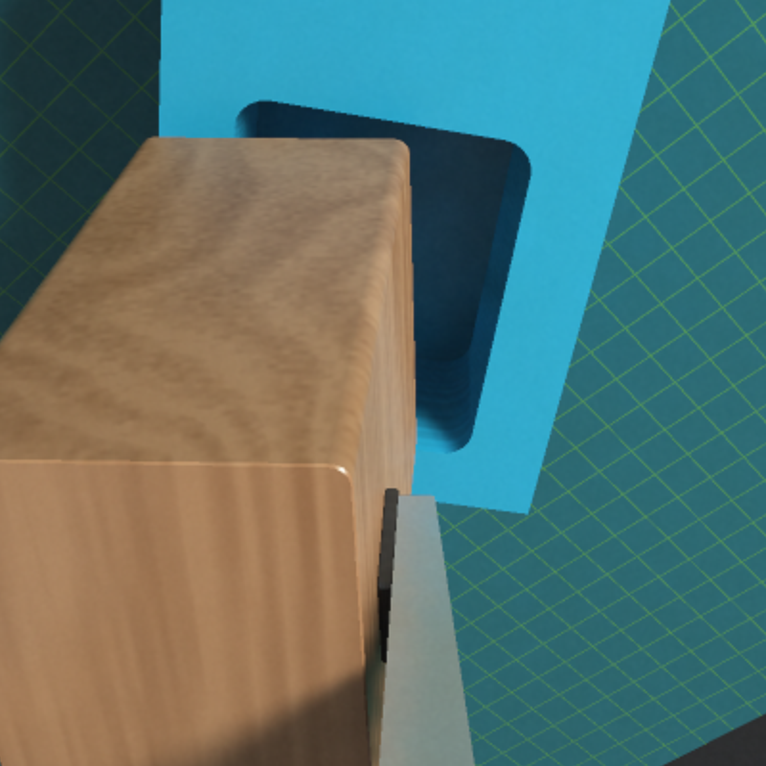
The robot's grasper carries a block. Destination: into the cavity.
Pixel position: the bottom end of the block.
[289, 305]

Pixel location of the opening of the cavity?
[363, 295]

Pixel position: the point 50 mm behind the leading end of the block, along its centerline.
[235, 475]

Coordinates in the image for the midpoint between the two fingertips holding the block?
[219, 525]

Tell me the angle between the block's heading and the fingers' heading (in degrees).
3°

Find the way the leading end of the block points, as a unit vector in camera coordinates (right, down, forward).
[0.02, -0.55, 0.83]

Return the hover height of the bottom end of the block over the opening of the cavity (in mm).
8.4 mm

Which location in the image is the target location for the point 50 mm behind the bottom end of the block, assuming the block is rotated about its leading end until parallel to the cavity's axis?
[245, 491]

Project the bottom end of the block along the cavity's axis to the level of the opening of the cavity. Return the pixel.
[294, 280]

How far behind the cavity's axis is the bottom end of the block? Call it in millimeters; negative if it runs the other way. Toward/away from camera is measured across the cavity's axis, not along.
-0.1

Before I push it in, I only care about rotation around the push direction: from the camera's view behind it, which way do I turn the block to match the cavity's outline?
Clockwise

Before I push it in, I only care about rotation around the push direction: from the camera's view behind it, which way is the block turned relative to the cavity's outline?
Counterclockwise

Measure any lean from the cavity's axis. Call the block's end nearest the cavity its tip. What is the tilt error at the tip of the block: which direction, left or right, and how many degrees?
Right, 2°

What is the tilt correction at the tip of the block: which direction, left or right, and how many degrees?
Left, 2°

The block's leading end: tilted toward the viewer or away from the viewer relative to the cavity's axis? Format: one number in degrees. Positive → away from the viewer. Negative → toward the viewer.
+3

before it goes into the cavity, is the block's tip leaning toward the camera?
no

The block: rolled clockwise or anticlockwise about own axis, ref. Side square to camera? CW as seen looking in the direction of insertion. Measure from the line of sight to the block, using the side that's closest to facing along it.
Anticlockwise
